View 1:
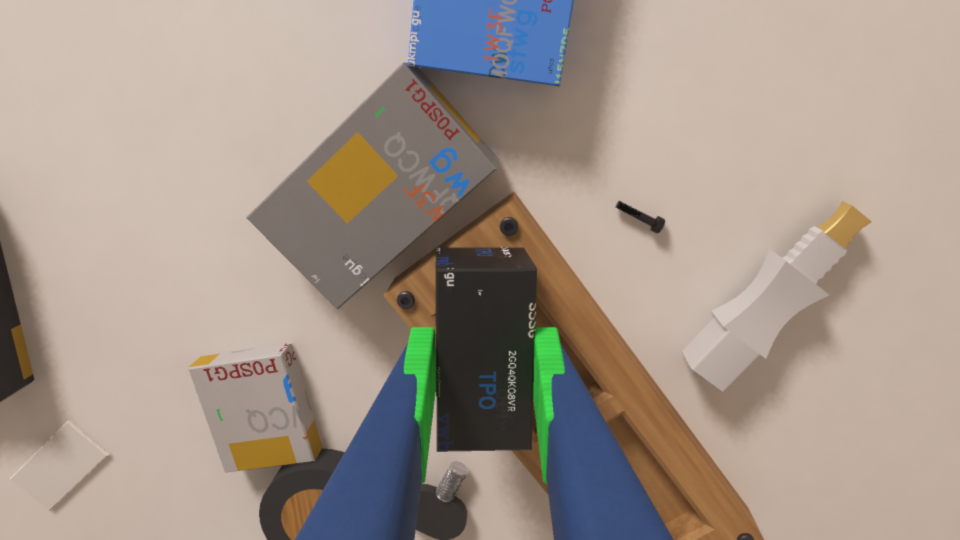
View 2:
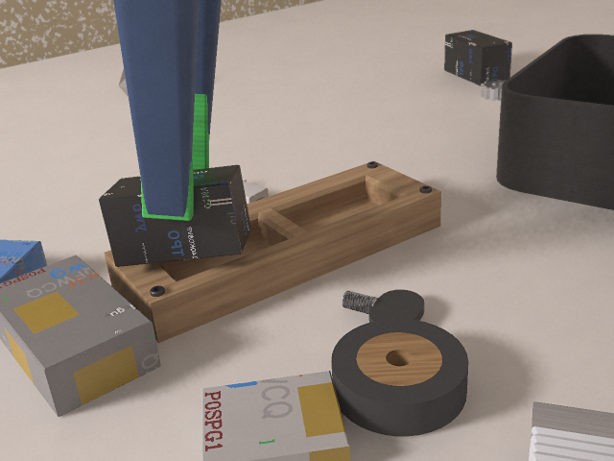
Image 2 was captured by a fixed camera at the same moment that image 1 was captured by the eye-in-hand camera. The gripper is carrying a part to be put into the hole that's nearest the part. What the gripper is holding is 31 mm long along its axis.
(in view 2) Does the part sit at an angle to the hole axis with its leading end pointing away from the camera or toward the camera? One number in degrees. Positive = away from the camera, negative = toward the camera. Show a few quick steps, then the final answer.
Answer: If it were straight, the part would be seen about 62° from end-on
It's seen about 70° from end-on
Its tail end leans 70 - 62 = 8° away from the camera, so its leading end points toward the camera
=> -8
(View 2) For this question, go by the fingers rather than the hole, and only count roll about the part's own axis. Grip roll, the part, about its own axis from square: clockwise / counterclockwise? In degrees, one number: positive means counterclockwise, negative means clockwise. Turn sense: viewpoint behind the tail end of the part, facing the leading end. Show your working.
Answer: Across its leading end, its midline runs from x=127, y=254 to x=245, y=242
Square in the fingers, that would run from x=127, y=255 to x=245, y=242
So it's rolled about 1° clockwise
=> -1
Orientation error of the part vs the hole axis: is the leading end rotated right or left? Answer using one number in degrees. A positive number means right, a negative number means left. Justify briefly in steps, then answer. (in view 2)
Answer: Leading end at x=185, y=248
10 mm back along its center line: x=181, y=227
If it were straight, that would be at x=182, y=228
The difference has a component of 1.1 px left
At about 2.36 px/mm, that's 1.1 / 2.36 = 0.5 mm
Its tail end leans asin(0.5 / 10) = 3° that way, so its leading end points right
=> 3
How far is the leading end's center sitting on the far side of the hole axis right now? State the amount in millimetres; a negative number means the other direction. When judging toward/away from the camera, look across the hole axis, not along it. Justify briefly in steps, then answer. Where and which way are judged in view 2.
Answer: View 2: leading end at x=185, y=248, hole at x=220, y=244
View 1: leading end at x=479, y=328, hole at x=522, y=356
Let g be the gap along the axis, d the offset away from view 2's camera, and s the offset to the right in view 2
s ≈ -15.6 mm
In view 2 it looks 0.2 mm out along the axis: 0.88 g + 0.47 d + 0.01 s = 0.2
In view 1 it looks -14.3 mm across the axis (right is positive): 0.97 d + 0.25 s = -14.3
Solving: g = 6.1 mm, d = -10.7 mm
=> -10.7
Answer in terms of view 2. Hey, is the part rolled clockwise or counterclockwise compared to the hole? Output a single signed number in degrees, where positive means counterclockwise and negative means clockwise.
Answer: -38
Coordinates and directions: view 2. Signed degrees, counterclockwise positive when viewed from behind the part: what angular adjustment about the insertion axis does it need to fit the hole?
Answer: +38
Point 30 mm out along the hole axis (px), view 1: x=522, y=399
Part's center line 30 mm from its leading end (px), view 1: x=485, y=362
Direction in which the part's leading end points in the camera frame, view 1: [-0.06, -0.22, 0.97]
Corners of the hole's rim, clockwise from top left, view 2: x=150, y=251, x=257, y=214, x=289, y=236, x=178, y=278
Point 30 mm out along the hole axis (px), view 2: x=212, y=184
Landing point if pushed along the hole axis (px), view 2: x=187, y=261
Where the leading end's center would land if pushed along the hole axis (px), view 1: x=480, y=321
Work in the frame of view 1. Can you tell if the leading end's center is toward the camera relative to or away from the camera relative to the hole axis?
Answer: Toward
